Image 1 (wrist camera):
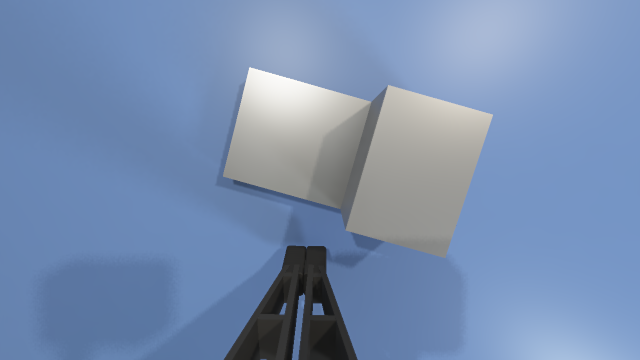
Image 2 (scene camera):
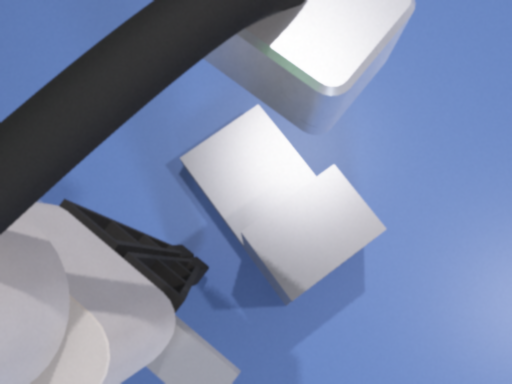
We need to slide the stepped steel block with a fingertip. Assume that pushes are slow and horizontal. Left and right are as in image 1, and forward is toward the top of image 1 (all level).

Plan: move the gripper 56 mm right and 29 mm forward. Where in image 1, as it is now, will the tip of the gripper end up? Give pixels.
[408, 205]

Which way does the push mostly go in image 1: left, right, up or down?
right

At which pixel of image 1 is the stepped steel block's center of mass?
[366, 159]

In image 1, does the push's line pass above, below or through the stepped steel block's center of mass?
Below it

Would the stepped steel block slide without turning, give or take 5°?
No

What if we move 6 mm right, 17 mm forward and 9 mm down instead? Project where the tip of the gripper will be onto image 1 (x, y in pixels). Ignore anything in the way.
[317, 222]

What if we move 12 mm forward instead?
[306, 235]
